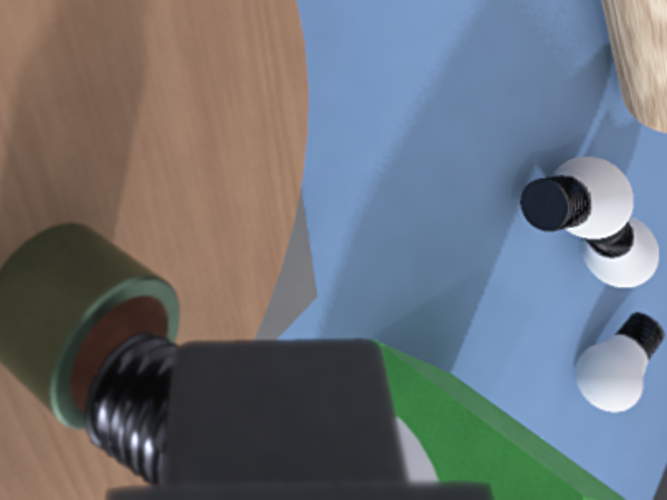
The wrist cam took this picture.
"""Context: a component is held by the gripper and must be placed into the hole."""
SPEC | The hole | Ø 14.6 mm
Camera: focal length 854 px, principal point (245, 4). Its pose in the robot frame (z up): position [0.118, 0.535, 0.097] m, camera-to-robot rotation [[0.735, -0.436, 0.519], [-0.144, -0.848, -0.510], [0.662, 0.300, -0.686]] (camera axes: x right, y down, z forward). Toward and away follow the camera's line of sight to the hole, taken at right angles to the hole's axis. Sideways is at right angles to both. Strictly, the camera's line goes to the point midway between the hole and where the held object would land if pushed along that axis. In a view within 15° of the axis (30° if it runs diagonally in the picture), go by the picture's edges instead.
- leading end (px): (127, 387)
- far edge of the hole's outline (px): (148, 377)
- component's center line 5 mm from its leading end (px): (156, 406)

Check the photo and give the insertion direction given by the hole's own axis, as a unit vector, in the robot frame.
[-0.09, 0.00, -1.00]

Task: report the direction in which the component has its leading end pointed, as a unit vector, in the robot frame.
[-0.16, -0.10, -0.98]

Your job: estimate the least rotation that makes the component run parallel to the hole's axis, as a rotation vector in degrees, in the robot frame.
[6, -4, -1]
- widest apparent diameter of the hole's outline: 135 px
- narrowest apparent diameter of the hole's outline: 74 px

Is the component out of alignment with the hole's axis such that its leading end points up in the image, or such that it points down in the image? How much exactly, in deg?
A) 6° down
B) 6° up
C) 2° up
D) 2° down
A

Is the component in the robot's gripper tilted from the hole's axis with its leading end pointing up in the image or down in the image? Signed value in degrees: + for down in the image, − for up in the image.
6

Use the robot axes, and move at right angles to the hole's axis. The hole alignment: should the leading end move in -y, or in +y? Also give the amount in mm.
4.2 mm +y
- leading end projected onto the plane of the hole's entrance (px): (122, 383)
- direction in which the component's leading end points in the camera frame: [-0.75, -0.14, 0.64]
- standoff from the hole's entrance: 0.9 mm
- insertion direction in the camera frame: [-0.72, -0.26, 0.64]

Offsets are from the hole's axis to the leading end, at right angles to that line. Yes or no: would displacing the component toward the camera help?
Yes

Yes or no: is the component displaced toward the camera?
No
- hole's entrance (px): (121, 353)
